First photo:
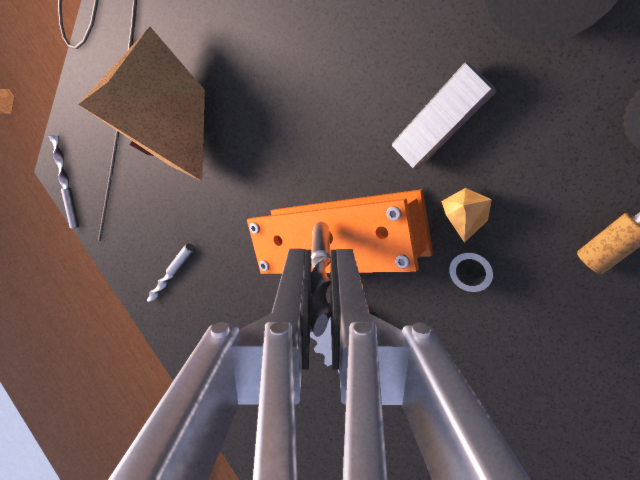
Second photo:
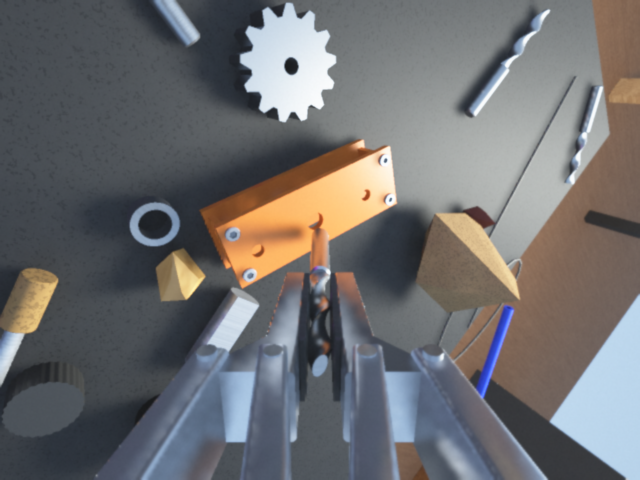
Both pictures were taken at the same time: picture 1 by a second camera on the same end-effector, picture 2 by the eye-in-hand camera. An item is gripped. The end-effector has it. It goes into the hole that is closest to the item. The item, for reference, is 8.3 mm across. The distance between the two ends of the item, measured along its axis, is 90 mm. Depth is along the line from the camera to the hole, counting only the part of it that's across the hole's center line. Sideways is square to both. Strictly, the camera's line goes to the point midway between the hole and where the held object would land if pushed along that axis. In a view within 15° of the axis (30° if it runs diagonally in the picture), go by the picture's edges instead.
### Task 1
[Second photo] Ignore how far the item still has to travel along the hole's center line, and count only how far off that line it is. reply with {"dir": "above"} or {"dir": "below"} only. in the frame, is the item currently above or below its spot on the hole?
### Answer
{"dir": "below"}
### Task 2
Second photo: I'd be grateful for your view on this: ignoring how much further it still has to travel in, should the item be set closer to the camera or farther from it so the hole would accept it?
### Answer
closer
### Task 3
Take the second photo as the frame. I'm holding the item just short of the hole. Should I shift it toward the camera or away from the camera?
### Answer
I should shift it toward the camera.
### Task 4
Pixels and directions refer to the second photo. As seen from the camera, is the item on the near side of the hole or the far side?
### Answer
far
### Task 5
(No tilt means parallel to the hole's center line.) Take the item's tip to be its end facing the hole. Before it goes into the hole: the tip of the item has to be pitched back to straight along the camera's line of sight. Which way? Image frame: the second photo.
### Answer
Toward the lens
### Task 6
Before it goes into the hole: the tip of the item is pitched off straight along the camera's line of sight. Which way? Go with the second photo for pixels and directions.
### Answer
Away from the lens
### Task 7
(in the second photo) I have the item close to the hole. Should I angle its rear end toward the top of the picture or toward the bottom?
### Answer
Top
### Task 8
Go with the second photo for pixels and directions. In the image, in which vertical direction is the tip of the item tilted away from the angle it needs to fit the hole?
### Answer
Up
